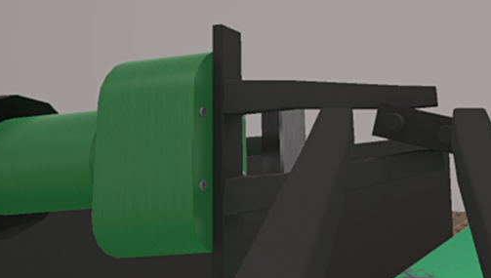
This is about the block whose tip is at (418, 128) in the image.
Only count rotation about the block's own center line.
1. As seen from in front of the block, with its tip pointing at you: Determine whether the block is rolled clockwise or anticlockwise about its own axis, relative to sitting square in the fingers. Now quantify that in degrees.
17.5° clockwise
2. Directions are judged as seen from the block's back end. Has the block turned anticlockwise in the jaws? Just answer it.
Yes
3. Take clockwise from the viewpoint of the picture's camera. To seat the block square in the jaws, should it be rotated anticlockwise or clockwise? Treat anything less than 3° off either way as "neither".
Anticlockwise
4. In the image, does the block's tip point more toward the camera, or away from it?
Toward
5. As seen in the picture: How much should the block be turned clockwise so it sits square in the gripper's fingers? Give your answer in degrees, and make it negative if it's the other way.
-17.5
